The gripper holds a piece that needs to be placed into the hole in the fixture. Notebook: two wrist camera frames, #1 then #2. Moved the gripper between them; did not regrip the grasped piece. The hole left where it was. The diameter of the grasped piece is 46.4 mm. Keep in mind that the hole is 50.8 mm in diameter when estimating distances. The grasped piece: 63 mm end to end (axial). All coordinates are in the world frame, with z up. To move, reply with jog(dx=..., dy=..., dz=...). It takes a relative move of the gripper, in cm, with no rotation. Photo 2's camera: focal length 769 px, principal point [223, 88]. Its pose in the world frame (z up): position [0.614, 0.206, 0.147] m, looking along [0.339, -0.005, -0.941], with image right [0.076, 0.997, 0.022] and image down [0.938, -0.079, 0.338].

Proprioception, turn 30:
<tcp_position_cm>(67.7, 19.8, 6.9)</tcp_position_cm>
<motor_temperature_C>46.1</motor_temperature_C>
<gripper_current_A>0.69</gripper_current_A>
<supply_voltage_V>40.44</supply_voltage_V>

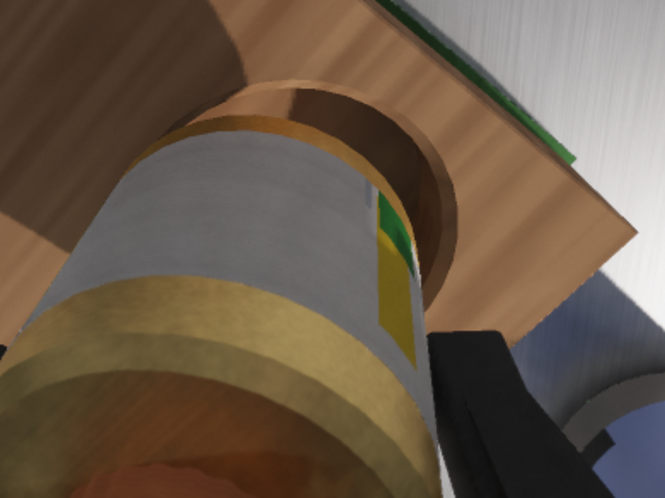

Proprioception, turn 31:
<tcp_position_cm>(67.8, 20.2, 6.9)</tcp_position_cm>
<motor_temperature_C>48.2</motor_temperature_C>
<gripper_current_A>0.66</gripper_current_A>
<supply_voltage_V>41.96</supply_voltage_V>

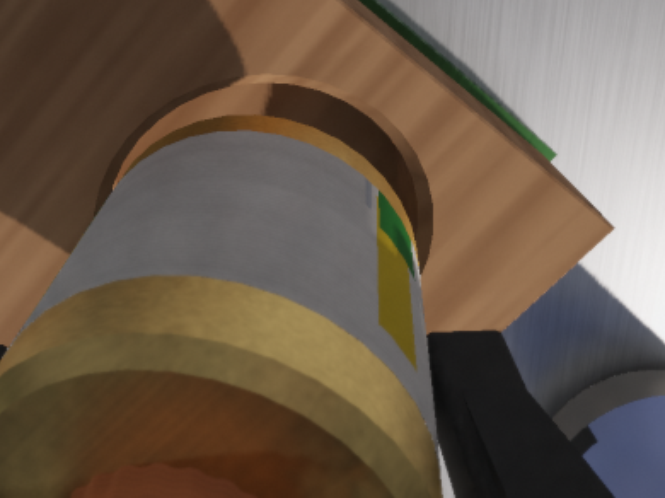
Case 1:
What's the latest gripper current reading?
0.66 A
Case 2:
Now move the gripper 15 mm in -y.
jog(dx=0.0, dy=-1.5, dz=0.0)
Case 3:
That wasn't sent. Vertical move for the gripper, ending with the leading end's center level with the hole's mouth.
jog(dx=0.0, dy=0.0, dz=-0.9)
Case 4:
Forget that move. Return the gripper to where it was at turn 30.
jog(dx=-0.1, dy=-0.4, dz=0.0)
